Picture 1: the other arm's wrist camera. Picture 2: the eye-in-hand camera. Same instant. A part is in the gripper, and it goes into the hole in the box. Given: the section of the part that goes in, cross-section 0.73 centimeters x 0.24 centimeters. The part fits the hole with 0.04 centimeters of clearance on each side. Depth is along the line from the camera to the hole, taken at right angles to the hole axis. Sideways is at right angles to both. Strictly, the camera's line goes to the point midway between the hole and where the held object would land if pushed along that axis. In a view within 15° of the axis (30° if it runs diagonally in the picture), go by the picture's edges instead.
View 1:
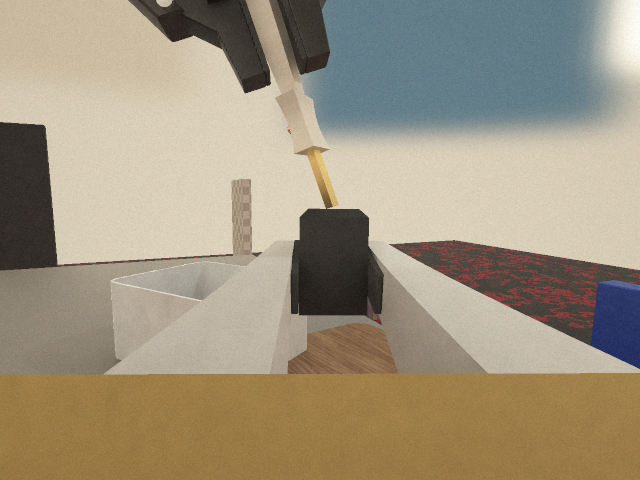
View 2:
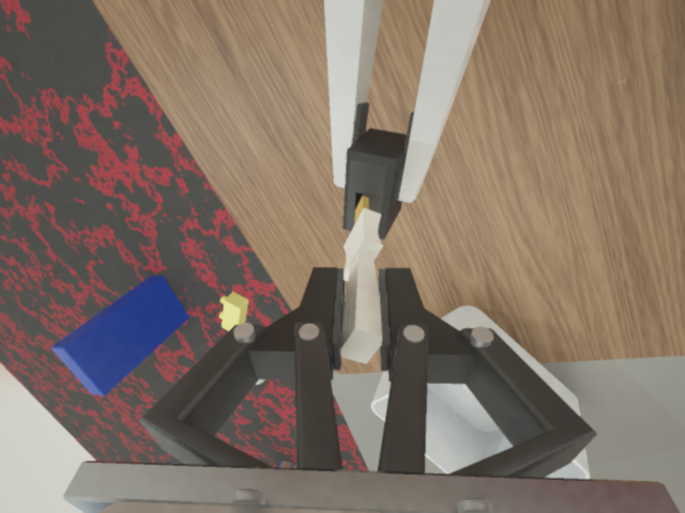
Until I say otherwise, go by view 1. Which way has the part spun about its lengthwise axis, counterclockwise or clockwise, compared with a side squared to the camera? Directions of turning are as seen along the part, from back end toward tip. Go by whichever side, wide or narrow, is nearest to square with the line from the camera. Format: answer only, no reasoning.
Clockwise
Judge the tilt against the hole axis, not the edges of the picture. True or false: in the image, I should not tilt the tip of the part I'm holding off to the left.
False
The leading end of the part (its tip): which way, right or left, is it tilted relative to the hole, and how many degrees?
Right, 20°
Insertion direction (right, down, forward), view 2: [0.38, -0.57, 0.73]
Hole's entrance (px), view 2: (358, 202)
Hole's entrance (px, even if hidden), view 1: (337, 209)
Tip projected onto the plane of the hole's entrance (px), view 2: (362, 202)
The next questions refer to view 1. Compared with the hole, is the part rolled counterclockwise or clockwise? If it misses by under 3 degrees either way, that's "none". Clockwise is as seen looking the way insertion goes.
Clockwise
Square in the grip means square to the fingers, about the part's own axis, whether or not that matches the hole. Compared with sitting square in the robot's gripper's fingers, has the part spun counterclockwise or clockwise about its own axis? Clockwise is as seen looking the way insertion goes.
Clockwise
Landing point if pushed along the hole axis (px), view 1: (332, 209)
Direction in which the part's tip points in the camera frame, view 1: [0.33, 0.94, 0.07]
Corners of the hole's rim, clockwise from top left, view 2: (355, 192), (363, 194), (361, 211), (354, 210)
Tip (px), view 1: (332, 206)
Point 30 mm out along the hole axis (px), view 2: (327, 243)
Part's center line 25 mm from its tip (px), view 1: (306, 131)
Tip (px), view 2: (361, 203)
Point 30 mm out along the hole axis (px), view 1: (338, 112)
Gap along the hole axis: 0.8 mm
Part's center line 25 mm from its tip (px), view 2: (361, 242)
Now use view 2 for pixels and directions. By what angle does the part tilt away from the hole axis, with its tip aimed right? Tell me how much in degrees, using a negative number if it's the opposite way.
-18
